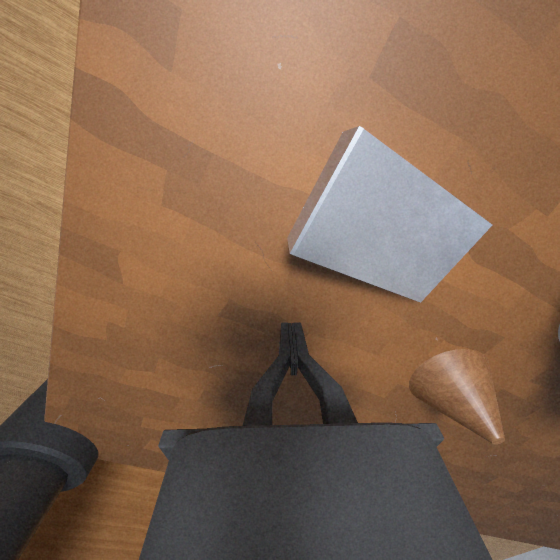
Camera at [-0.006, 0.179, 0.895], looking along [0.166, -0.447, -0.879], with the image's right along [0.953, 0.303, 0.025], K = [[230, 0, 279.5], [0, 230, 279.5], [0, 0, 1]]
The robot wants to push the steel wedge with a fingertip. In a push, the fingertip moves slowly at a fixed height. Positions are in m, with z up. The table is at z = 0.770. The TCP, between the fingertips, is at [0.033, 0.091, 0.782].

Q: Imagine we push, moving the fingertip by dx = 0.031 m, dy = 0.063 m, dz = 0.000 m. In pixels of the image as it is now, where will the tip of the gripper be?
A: [384, 252]

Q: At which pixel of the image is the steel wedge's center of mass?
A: [374, 224]

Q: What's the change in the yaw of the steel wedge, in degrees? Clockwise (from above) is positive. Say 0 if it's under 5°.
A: -23

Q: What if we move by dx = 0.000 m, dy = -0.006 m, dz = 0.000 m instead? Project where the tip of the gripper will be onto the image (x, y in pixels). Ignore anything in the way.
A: [287, 336]

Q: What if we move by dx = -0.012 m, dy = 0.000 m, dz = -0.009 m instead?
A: [272, 315]

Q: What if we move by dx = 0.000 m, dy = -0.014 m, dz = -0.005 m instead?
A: [283, 338]
